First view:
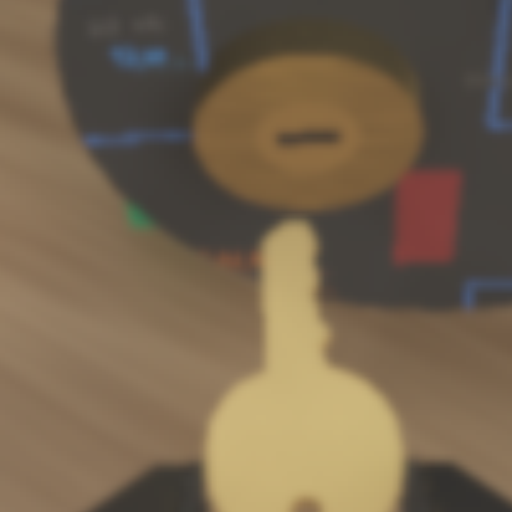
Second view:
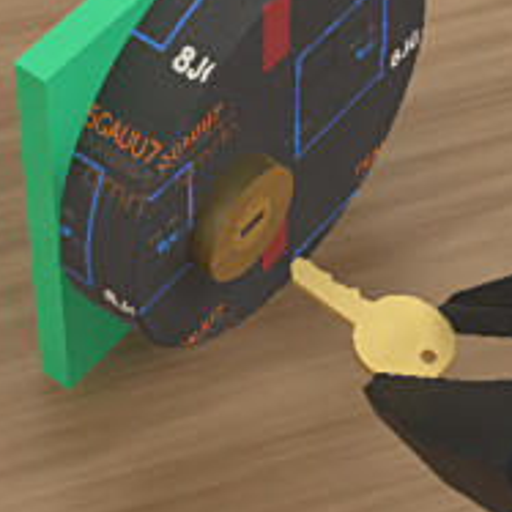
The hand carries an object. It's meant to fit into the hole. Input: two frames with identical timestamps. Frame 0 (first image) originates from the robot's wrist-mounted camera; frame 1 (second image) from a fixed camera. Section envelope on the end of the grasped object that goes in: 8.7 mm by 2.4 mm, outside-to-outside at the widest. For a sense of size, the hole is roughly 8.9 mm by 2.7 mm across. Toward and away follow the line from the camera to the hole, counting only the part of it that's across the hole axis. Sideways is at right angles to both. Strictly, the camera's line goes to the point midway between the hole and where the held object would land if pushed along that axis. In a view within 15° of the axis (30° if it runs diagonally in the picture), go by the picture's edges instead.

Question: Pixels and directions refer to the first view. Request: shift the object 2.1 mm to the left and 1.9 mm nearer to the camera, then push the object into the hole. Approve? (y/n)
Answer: No. That move goes the wrong way. Tilt the object's back end 8 degrees nearer to the camera, pivoting on its leading end. Shift the object 2.1 mm to the right and 1.9 mm nearer to the camera. Then push it straight in.
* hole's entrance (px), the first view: (308, 137)
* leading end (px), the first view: (295, 226)
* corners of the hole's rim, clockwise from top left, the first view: (276, 132), (340, 130), (340, 142), (277, 145)
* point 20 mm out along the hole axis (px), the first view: (311, 249)
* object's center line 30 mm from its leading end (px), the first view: (303, 435)
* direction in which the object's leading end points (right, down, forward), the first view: [-0.04, -0.94, 0.33]
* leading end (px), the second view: (294, 263)
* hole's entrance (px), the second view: (252, 224)
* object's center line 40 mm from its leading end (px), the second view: (425, 359)
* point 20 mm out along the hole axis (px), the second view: (317, 264)
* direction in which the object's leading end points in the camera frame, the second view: [-0.80, -0.53, 0.27]
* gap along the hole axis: 14.6 mm
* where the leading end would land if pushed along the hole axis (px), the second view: (247, 234)
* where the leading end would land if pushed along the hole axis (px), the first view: (293, 147)
